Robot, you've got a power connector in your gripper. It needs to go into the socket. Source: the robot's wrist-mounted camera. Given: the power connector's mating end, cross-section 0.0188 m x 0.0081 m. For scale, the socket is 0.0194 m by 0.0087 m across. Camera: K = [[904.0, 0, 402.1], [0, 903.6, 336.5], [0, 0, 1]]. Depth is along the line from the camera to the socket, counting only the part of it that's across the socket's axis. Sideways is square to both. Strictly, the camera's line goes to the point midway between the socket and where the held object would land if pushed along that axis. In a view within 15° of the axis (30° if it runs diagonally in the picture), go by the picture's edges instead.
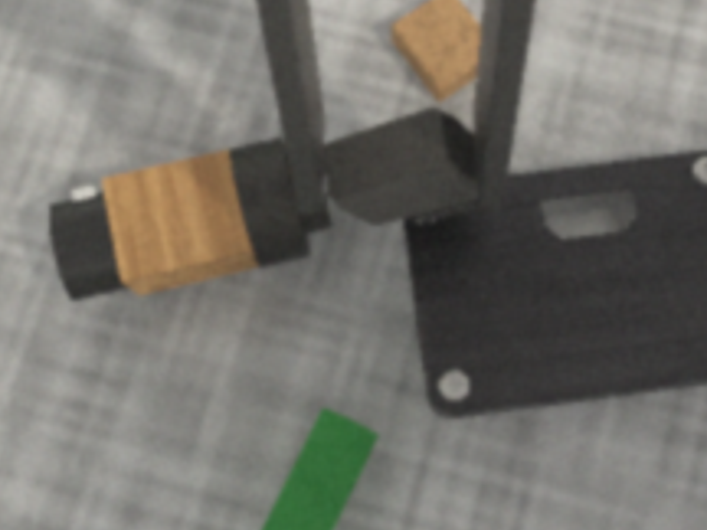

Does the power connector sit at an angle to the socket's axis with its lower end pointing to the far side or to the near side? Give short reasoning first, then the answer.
Lower end at (445, 197)
20 mm back along its center line: (404, 169)
If it were straight, that would be at (450, 159)
The difference has a component of 20.6 px to the near side
At about 5.23 px/mm, that's 20.6 / 5.23 = 3.9 mm
Its top leans asin(3.9 / 20) = 11° that way, so its lower end points to the far side
Answer: far side

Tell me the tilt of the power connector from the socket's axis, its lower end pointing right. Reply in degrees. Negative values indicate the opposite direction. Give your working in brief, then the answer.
Lower end at (445, 197)
20 mm back along its center line: (404, 169)
If it were straight, that would be at (450, 159)
The difference has a component of 41.1 px left
At about 5.47 px/mm, that's 41.1 / 5.47 = 7.5 mm
Its top leans asin(7.5 / 20) = 22° that way, so its lower end points right
Answer: 22
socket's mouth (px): (590, 214)
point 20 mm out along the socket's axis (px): (611, 180)
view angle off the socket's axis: 22°
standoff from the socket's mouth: 8.5 mm
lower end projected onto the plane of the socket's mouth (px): (444, 211)
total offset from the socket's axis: 30.9 mm
